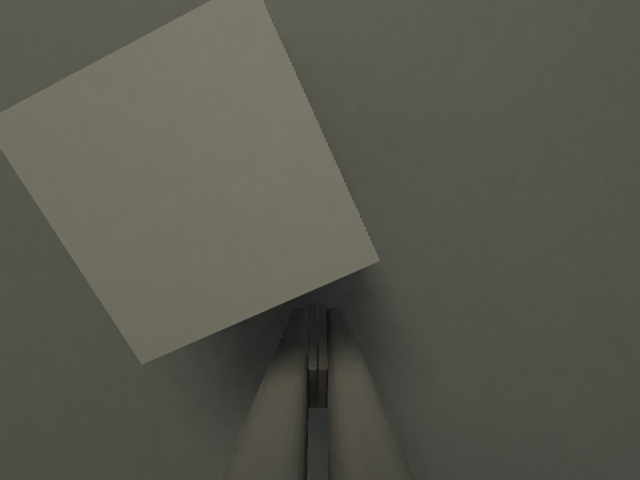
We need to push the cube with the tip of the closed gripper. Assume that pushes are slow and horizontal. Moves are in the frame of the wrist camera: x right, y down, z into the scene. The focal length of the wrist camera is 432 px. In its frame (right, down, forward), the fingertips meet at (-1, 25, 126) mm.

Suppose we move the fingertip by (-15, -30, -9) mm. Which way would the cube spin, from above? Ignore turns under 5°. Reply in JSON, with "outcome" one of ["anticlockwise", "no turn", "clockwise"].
{"outcome": "no turn"}
